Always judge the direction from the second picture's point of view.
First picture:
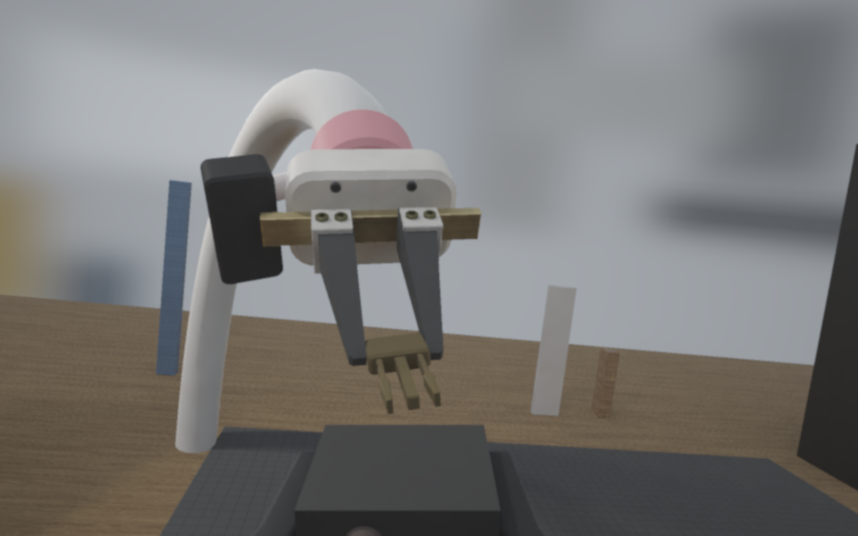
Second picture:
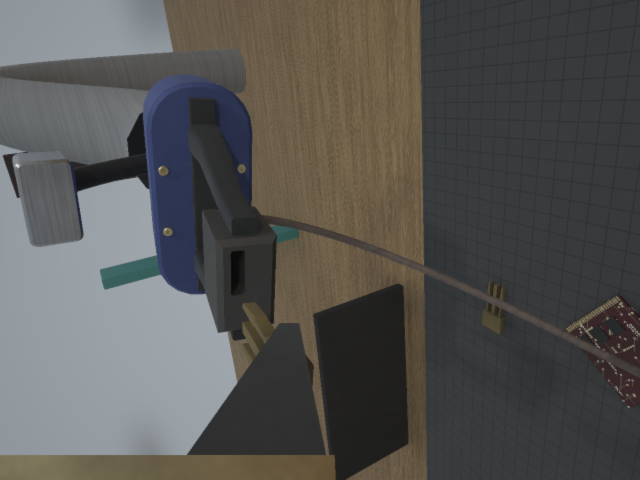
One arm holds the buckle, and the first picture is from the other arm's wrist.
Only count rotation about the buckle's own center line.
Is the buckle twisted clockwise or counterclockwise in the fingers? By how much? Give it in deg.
clockwise, 4 degrees
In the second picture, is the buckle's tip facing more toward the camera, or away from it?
away
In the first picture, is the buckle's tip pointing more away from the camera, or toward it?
toward
